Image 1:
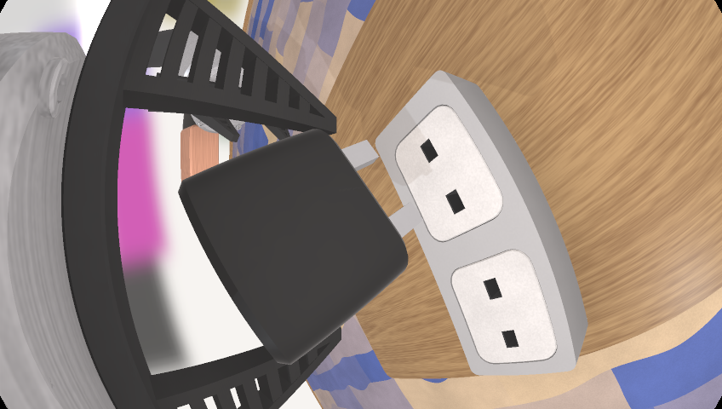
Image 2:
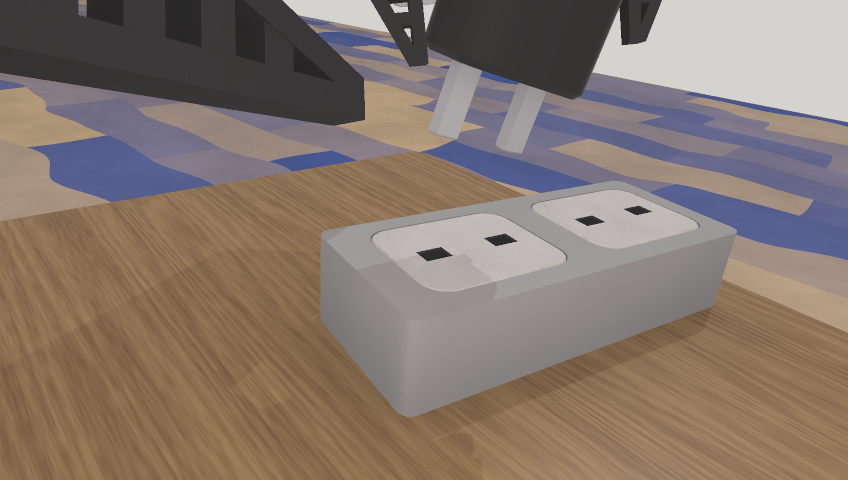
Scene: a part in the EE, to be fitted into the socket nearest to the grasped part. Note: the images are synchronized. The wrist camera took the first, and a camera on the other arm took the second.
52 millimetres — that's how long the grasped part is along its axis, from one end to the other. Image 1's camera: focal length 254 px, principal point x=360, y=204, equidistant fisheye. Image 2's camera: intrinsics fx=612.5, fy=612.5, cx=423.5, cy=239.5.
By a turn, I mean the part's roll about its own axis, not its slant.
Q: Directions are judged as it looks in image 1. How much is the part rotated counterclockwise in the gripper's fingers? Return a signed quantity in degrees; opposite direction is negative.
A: +25
